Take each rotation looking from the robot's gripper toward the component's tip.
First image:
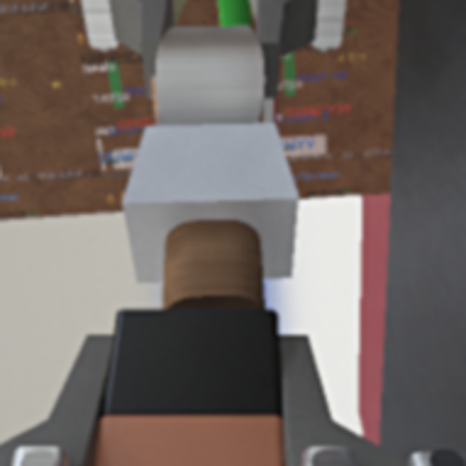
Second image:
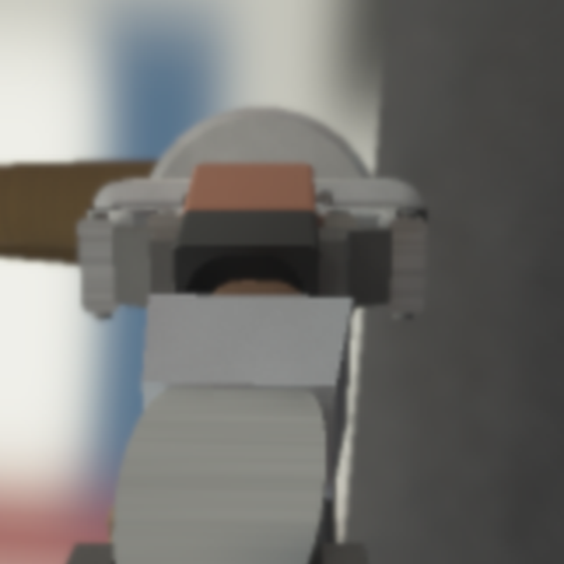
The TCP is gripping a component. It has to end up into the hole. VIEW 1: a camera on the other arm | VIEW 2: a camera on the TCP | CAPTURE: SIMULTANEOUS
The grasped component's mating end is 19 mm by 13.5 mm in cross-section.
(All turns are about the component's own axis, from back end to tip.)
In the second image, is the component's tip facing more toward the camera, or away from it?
away
